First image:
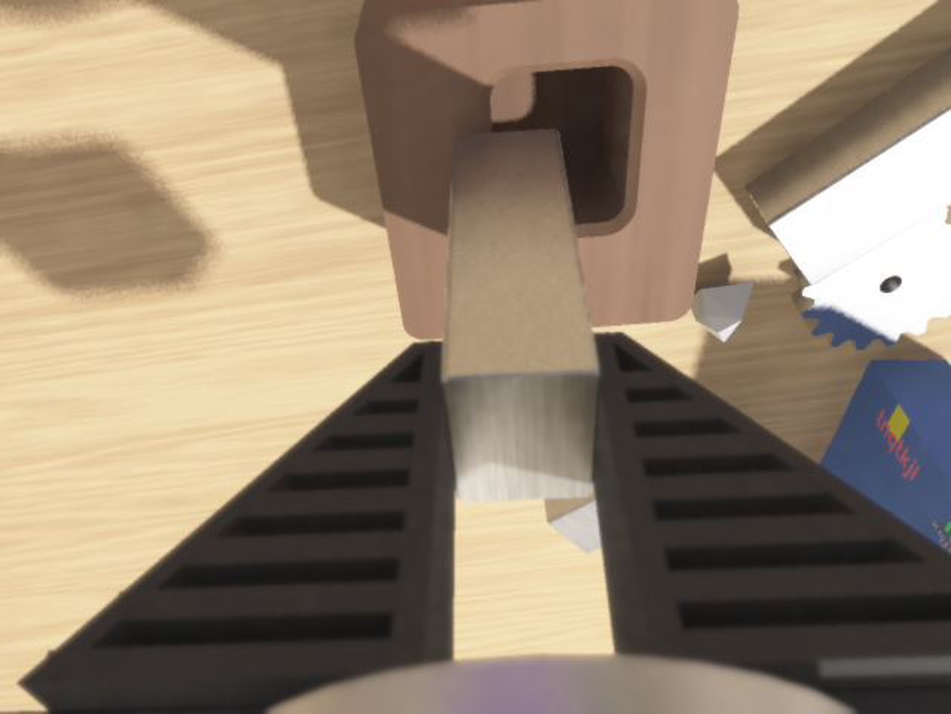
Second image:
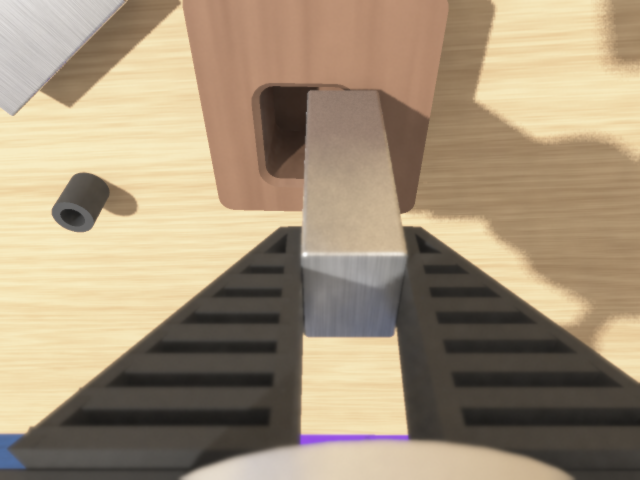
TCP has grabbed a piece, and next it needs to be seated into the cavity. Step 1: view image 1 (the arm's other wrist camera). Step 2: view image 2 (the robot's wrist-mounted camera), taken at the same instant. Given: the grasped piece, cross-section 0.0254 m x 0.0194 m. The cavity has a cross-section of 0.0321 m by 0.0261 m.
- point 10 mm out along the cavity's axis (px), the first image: (569, 184)
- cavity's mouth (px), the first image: (562, 158)
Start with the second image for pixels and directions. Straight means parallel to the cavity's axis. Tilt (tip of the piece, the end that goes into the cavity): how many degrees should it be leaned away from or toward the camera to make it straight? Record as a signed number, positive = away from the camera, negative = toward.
-2°
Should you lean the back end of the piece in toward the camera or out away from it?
away
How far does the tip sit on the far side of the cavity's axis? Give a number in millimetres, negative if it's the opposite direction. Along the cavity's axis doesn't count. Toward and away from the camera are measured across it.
-5.5
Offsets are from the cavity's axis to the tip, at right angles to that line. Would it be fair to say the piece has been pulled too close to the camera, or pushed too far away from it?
pulled
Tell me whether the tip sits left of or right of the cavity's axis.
right
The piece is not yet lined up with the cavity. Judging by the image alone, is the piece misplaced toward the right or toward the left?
Toward the right
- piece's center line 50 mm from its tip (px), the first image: (518, 374)
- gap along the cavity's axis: 2.6 mm
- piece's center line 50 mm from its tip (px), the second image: (349, 253)
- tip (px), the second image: (341, 131)
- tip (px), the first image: (508, 192)
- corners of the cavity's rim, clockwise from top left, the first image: (489, 80), (637, 67), (625, 226), (498, 236)
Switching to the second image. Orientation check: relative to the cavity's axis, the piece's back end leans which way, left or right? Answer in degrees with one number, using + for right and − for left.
2
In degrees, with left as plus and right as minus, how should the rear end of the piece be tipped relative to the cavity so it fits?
+2°
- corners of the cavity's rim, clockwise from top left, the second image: (257, 89), (351, 91), (347, 183), (266, 181)
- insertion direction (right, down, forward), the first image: [-0.04, -0.67, 0.74]
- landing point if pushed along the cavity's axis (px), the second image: (342, 126)
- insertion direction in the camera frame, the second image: [0.04, -0.71, 0.70]
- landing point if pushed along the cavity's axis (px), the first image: (507, 186)
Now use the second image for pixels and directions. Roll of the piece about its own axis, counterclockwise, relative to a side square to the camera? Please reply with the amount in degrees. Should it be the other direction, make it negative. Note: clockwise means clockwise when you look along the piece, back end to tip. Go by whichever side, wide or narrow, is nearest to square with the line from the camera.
-5
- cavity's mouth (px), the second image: (305, 140)
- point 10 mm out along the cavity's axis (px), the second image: (303, 159)
